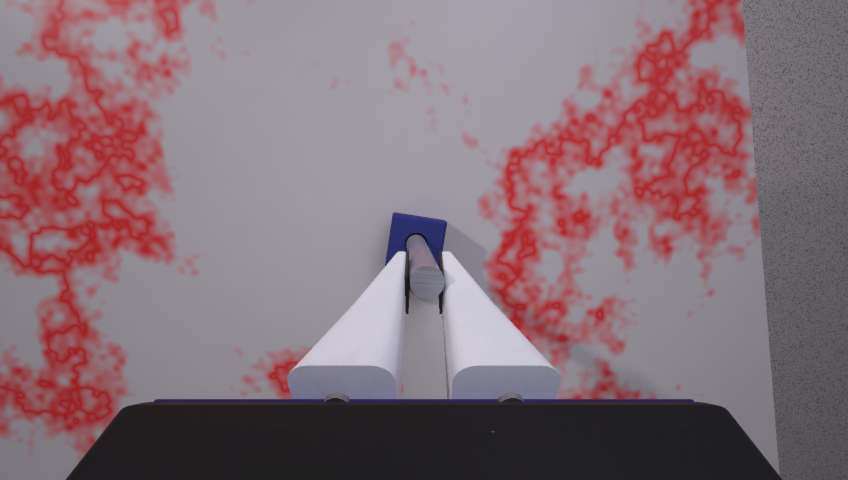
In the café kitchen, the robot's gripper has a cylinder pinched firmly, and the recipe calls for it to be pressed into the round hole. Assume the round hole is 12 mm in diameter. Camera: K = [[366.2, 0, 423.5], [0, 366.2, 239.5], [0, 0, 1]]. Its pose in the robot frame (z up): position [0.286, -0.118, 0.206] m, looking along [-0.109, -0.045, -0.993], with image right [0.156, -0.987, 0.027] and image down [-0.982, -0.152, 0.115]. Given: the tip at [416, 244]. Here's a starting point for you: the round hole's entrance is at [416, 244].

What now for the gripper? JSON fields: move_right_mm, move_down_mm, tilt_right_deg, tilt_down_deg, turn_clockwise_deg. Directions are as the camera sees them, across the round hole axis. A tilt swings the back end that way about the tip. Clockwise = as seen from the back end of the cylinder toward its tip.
{"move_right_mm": 0.1, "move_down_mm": 0.3, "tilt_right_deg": -2, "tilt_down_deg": 0, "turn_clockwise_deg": 0}
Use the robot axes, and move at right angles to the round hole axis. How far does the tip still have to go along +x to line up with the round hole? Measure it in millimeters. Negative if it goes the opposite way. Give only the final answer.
0
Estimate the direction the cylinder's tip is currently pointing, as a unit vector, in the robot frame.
[0.00, 0.03, -1.00]
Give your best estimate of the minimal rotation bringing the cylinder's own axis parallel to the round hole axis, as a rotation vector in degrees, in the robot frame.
[-2, 0, 0]
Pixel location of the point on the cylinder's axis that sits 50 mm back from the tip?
[421, 261]
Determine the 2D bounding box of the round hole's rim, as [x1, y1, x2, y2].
[404, 232, 427, 256]
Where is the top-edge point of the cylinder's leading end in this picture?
[416, 234]
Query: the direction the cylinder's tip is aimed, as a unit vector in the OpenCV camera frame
[-0.06, -0.12, 0.99]
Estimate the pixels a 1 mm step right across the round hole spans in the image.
2.0
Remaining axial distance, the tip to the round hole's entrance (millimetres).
Hard to tell from nearly end-on: probably 0 to 9 mm. A look from the side would help.
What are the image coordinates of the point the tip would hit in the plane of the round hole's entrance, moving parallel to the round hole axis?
[416, 243]
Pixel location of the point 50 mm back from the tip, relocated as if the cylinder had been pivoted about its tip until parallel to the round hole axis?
[416, 261]
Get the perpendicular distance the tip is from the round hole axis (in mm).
0 mm
